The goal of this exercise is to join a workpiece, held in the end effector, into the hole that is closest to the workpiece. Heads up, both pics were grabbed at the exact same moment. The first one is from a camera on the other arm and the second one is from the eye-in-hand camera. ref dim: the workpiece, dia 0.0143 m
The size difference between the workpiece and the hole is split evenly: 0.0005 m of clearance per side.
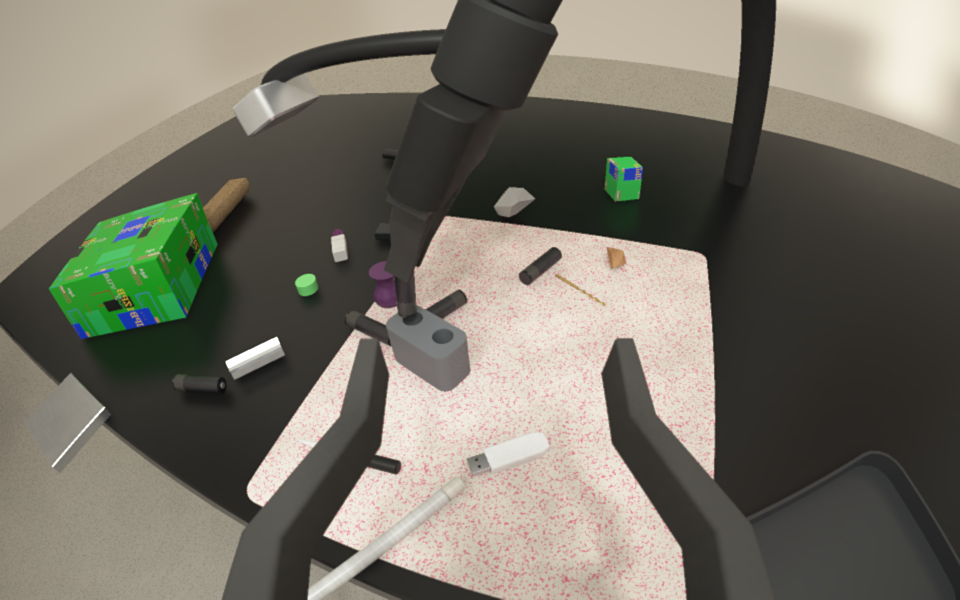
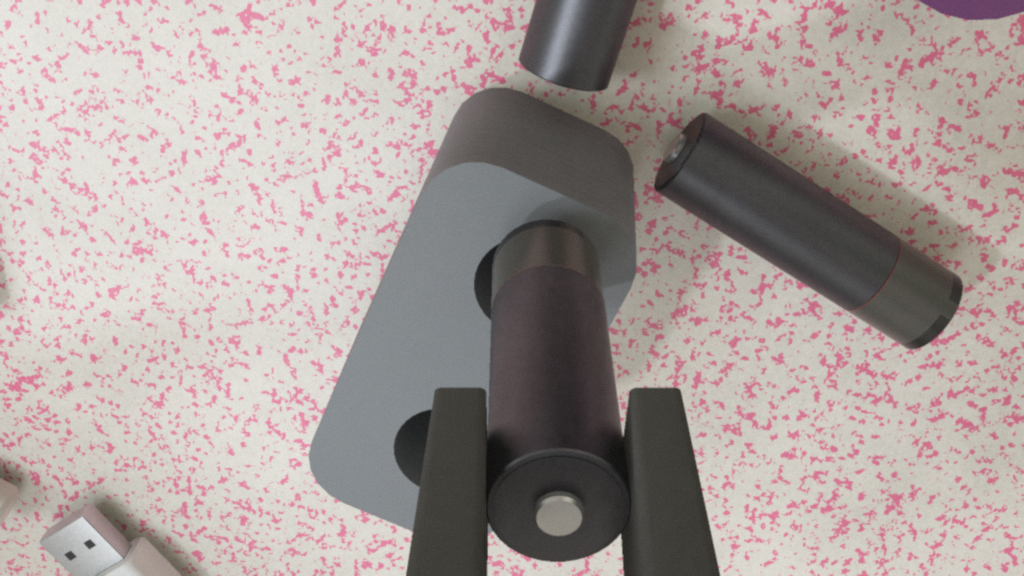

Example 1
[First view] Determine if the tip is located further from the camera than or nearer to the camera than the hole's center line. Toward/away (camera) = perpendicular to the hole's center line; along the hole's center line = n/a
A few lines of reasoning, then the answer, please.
The first view: tip at (407,311), hole at (412,318)
The second view: tip at (545,265), hole at (528,286)
Let g be the gap along the axis, d the offset away from the first view's camera, and s the offset to the right in the first view
s ≈ -2.9 mm
In the first view it looks 5.6 mm out along the axis: 0.75 g + 0.66 d = 5.6
In the second view it looks -3.1 mm out along the axis: 0.43 g - 0.55 d + 0.71 s = -3.1
Solving: g = 3.4 mm, d = 4.6 mm
So: further
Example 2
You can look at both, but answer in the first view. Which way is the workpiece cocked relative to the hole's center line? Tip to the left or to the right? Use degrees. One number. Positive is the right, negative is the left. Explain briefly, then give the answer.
Tip at (407,311)
20 mm back along its center line: (405,289)
If it were straight, that would be at (402,290)
The difference has a component of 2.8 px to the right
At about 1.41 px/mm, that's 2.8 / 1.41 = 2.0 mm
Its back end leans asin(2.0 / 20) = 6° that way, so its tip points to the left
So: -6
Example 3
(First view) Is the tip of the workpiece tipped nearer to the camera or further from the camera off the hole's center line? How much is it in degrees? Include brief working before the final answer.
If it were straight, the workpiece would be seen about 50° from end-on
It's seen about 52° from end-on
Its back end leans 52 - 50 = 2° further from the camera, so its tip points nearer to the camera
So: nearer, 2 deg
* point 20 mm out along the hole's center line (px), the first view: (408,297)
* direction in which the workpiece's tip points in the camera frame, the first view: [-0.03, 0.80, 0.60]
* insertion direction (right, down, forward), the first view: [0.06, 0.76, 0.65]
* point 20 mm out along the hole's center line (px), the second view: (517,356)
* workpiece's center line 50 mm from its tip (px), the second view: (558,509)
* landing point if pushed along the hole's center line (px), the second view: (547,255)
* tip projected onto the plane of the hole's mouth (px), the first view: (408,315)
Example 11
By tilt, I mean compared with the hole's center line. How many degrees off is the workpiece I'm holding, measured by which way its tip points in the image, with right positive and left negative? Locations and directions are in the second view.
-5°
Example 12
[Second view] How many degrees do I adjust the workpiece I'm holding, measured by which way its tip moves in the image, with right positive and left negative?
5°
